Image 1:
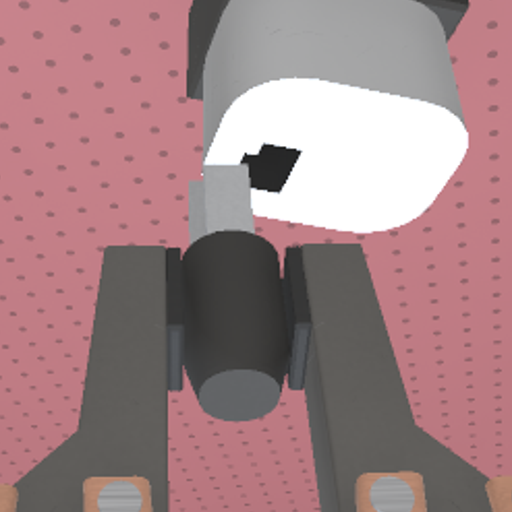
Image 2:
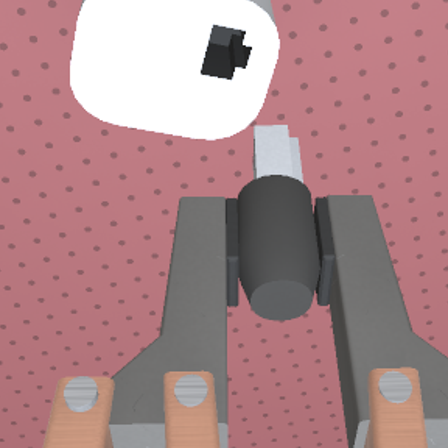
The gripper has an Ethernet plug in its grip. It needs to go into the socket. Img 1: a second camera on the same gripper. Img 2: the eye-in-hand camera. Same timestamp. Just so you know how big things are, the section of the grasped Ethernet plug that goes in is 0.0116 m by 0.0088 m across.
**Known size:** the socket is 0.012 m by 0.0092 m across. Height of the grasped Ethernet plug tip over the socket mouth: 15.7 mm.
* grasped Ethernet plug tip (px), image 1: [224, 191]
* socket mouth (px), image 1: [271, 168]
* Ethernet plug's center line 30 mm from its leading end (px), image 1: [236, 350]
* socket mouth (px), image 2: [222, 52]
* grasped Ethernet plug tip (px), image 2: [269, 146]
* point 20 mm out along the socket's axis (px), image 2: [227, 105]
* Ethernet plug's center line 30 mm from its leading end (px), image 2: [278, 266]
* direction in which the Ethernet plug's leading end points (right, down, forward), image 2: [-0.02, -0.65, 0.76]
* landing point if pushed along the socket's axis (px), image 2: [263, 103]
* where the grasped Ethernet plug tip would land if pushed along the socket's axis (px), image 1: [223, 116]
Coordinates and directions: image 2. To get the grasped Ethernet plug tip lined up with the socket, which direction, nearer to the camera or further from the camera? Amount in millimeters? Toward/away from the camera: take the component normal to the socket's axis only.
nearer, 13.7 mm
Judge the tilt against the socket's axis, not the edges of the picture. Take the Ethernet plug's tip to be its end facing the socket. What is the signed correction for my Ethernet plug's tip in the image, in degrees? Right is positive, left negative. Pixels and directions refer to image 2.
-3°
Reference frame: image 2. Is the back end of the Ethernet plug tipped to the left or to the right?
left
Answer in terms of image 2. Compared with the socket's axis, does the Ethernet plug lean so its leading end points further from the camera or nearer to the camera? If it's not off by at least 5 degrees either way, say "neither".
nearer
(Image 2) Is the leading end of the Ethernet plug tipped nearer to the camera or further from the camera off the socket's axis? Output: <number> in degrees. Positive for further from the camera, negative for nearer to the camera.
-7
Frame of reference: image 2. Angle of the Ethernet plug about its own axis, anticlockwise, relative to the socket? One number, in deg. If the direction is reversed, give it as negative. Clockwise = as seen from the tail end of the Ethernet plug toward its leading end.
+14
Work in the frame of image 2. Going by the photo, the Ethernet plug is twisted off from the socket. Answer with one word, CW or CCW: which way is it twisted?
CCW
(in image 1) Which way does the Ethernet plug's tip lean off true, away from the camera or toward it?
Away
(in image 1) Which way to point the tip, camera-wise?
Toward the camera.
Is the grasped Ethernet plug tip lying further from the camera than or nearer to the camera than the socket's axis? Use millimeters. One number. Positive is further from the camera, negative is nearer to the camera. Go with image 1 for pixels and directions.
-13.4
